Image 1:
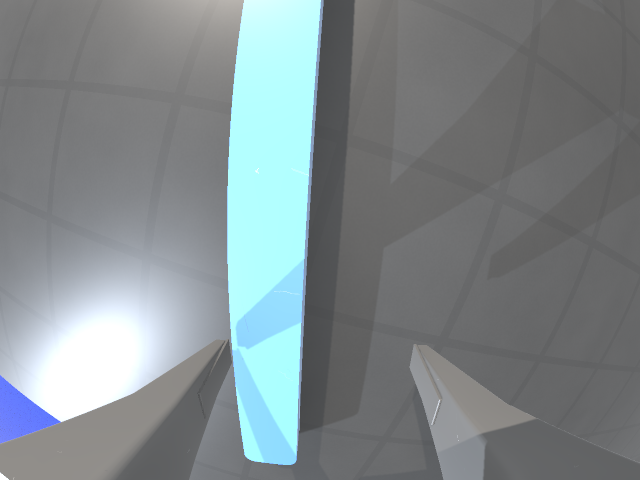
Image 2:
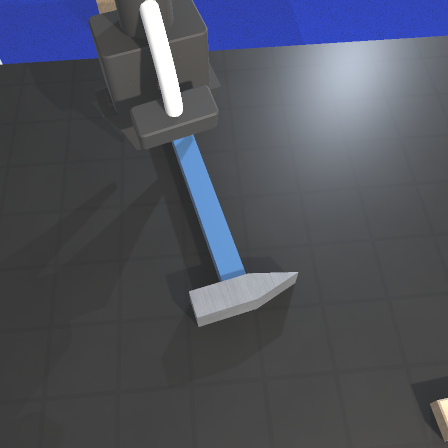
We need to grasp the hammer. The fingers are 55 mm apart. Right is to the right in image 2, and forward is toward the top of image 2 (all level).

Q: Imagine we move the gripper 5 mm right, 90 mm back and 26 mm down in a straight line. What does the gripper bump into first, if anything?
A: The hammer
